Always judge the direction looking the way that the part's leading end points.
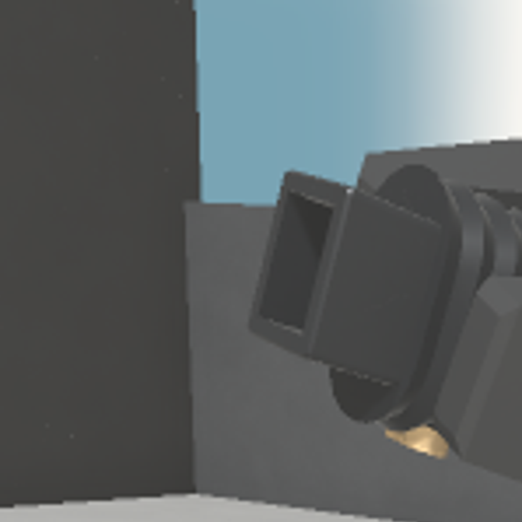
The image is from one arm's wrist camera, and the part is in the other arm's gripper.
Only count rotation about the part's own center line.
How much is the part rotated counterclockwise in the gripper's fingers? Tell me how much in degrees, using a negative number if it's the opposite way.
-18

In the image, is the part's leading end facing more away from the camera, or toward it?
toward
